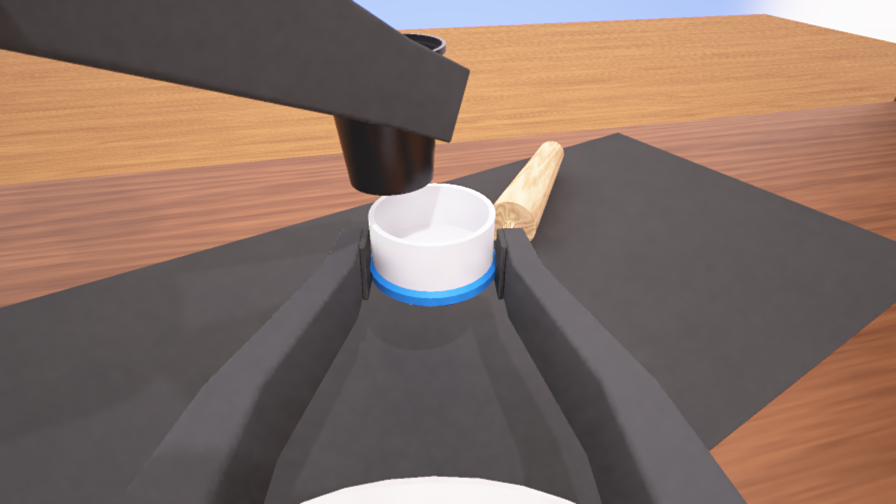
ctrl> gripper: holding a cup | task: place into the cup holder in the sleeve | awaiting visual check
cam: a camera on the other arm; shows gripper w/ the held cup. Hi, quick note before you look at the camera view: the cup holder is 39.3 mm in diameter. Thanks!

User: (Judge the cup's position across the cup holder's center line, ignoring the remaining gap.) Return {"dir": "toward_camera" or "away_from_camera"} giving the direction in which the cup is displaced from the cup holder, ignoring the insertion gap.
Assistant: {"dir": "away_from_camera"}

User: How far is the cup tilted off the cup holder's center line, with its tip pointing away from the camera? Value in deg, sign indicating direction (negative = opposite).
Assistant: -1

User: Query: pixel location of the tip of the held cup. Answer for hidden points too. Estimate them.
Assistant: (392, 177)

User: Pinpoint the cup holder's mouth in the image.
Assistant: (431, 211)

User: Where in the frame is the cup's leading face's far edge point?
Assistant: (392, 161)

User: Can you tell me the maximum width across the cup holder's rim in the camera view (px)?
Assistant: 116 px

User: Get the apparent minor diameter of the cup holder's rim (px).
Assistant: 57 px

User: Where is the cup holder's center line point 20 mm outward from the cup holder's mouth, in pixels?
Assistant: (430, 156)

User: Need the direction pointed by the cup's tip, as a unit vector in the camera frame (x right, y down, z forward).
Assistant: [0.03, 0.84, 0.54]

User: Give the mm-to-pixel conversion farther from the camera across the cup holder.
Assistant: 1.4

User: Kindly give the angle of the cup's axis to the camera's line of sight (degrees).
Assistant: 66°

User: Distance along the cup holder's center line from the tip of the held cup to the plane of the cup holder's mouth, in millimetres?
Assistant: 11.8 mm

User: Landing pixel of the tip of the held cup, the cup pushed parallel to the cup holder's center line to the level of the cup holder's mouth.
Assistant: (394, 208)

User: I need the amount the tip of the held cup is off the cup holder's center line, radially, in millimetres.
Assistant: 13.1 mm
